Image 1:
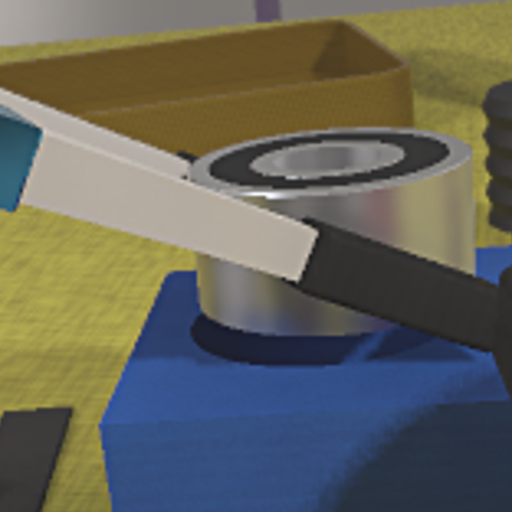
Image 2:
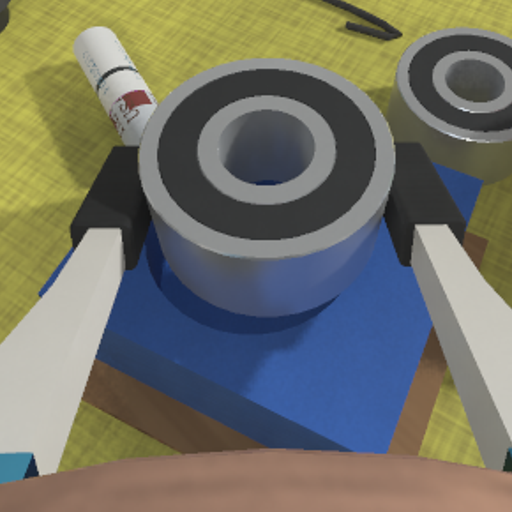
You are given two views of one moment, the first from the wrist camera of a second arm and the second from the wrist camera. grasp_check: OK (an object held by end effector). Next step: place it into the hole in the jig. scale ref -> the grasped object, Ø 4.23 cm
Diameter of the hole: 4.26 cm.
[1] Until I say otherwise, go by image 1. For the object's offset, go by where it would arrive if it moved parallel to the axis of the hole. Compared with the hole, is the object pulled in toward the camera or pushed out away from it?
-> Pulled in
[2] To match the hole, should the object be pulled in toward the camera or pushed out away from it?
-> Pushed out
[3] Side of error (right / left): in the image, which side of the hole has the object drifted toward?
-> Right
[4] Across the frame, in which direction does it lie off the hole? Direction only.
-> right
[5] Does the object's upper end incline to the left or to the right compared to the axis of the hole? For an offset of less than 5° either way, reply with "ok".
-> ok
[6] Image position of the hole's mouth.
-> (325, 316)
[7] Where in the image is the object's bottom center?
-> (336, 290)
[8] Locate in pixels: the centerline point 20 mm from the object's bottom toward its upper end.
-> (327, 163)
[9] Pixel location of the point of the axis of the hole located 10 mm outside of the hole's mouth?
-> (319, 256)
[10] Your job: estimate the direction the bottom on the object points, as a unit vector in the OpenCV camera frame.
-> [0.10, 0.93, 0.36]
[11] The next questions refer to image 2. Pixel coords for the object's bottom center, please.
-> (267, 214)
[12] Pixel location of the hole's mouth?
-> (252, 231)
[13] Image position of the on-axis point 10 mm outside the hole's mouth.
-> (251, 204)
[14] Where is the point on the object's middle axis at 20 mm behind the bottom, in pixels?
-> (266, 148)
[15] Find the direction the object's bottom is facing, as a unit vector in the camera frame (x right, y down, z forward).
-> [0.01, 0.57, 0.82]
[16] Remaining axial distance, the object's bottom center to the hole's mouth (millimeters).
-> 5.1 mm
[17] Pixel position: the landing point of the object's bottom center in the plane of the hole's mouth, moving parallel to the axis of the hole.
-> (267, 227)
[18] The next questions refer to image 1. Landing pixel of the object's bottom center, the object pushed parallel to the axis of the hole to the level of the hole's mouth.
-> (339, 320)
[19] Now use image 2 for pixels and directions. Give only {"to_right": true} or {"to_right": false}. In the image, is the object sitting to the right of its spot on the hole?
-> {"to_right": true}
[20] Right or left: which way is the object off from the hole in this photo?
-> It's off to the right.
